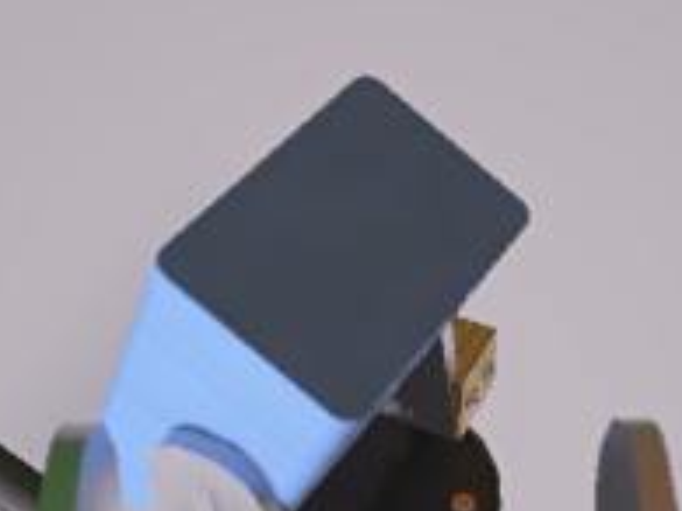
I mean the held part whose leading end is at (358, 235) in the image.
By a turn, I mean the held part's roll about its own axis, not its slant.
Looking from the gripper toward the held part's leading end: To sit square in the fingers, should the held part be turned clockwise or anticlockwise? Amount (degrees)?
5° clockwise
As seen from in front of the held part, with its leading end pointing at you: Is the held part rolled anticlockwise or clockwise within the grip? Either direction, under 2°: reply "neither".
clockwise
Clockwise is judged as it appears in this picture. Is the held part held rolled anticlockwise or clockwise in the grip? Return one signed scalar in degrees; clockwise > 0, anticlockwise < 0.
5
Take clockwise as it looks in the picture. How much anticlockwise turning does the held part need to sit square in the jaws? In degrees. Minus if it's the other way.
5
